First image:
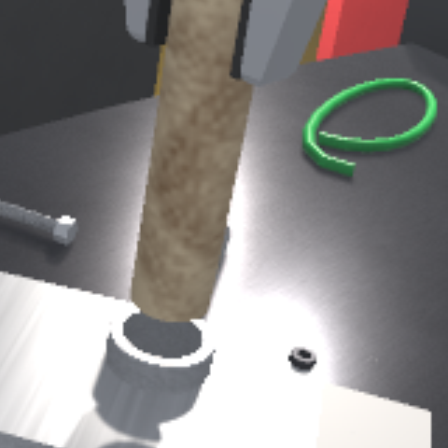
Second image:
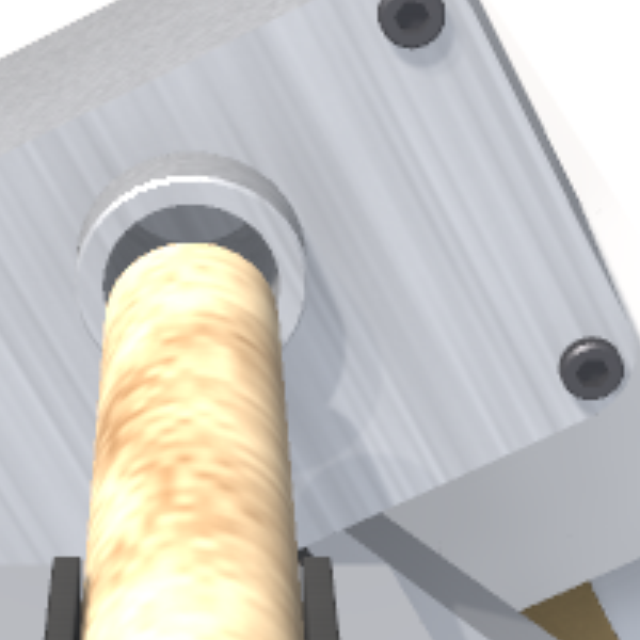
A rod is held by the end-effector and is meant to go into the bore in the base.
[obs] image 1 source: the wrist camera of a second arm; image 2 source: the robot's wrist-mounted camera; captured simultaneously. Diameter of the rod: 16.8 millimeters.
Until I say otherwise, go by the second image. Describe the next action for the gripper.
It's lined up and straight, so guide it straight in.
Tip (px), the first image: (169, 299)
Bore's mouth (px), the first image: (163, 333)
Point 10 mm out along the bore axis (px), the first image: (170, 294)
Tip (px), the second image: (191, 322)
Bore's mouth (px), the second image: (191, 286)
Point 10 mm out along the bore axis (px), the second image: (191, 328)
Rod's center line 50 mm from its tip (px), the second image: (191, 589)
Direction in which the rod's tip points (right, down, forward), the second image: [0.00, -0.39, 0.92]
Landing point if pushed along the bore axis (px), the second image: (191, 286)
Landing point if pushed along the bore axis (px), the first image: (163, 333)
